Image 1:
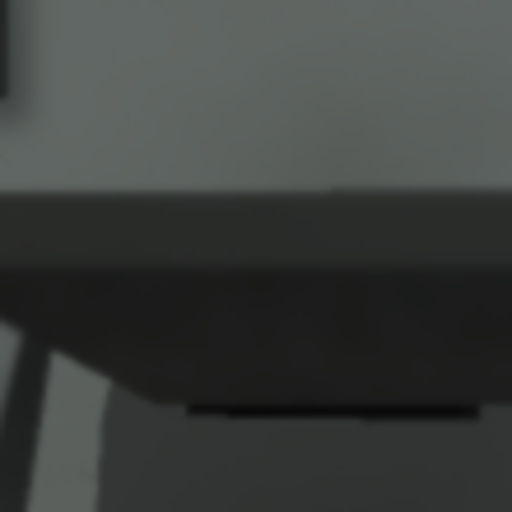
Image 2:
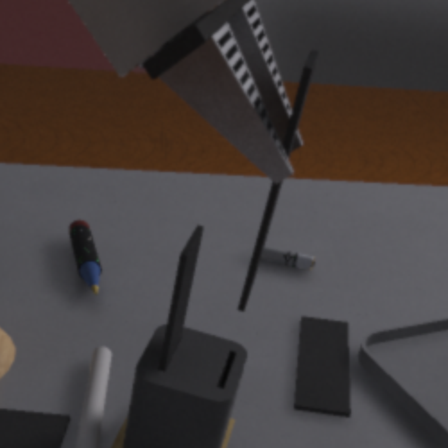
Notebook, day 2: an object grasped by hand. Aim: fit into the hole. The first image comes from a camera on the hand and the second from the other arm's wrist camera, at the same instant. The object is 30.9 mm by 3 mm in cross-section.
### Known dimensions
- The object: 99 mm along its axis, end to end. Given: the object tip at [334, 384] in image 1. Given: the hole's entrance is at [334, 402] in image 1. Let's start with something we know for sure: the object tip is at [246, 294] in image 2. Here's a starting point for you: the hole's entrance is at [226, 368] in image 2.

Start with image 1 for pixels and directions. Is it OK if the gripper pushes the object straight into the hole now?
Yes. It's lined up and straight, so push it straight in.
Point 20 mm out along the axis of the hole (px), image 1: [335, 395]
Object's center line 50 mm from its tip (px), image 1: [328, 337]
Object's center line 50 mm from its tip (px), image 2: [276, 187]
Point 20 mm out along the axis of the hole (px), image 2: [235, 334]
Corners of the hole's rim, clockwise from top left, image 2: [229, 350], [236, 352], [223, 388], [216, 386]
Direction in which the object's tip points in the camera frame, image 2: [-0.20, 0.79, 0.59]
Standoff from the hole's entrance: 41.1 mm
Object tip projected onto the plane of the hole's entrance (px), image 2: [227, 368]
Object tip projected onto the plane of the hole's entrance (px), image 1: [334, 400]
